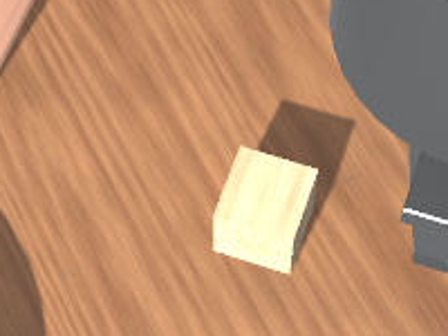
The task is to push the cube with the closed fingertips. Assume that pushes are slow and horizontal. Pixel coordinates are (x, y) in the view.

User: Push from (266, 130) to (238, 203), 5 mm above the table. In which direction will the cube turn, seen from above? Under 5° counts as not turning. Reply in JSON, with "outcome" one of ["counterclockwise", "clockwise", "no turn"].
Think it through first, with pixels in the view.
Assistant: In the view, it goes mostly down.
The center of mass is at (265, 210). Projected to the push's height, it's at (264, 220).
The push's line passes left of the center of mass.
Pushing down, left of the center of mass, turns it counterclockwise.
Answer: {"outcome": "counterclockwise"}
